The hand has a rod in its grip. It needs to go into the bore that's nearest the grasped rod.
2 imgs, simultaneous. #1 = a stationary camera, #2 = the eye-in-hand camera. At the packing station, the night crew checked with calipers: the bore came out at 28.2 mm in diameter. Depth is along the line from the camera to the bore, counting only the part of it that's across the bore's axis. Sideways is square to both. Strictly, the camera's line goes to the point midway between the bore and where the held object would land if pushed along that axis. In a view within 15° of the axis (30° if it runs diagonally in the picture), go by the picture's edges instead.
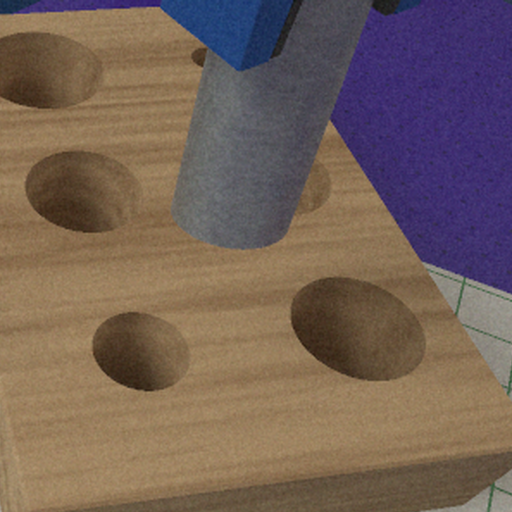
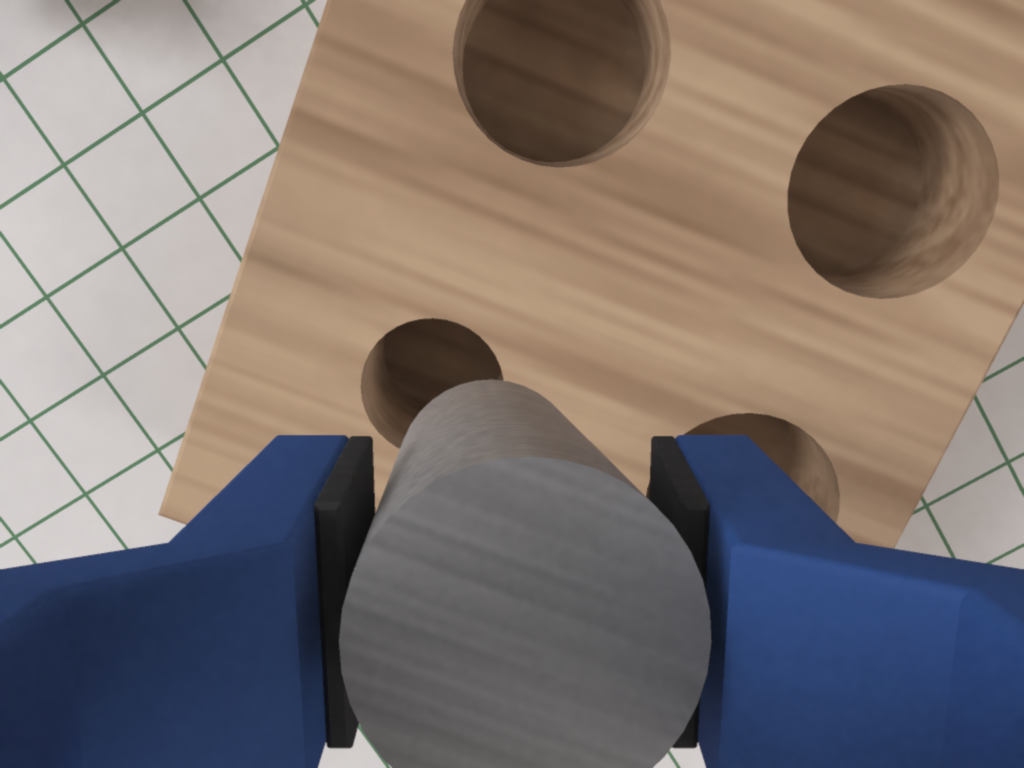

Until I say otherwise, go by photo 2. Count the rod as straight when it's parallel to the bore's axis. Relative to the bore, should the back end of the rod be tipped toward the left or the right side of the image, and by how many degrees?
Toward the left side, 3 degrees

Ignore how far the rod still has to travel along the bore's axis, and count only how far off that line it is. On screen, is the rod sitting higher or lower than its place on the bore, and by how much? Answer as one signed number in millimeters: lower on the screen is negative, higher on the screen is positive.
-0.8 mm

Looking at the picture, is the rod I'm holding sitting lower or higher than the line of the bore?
lower

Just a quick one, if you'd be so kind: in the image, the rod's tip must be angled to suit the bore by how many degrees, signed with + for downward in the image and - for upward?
-10°

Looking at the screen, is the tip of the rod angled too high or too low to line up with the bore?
Too low

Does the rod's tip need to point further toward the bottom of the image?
No

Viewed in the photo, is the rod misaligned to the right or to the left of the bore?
Right

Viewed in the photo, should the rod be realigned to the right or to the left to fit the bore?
Left
